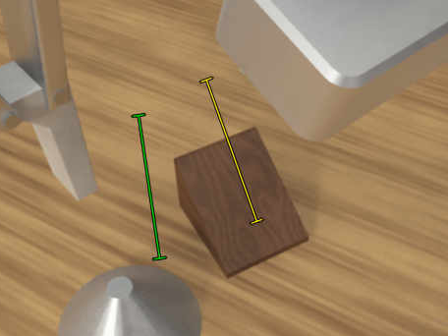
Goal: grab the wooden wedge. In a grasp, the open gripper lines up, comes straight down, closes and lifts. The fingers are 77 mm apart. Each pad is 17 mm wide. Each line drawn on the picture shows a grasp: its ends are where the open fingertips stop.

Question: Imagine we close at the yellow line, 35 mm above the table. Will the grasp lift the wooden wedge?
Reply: No
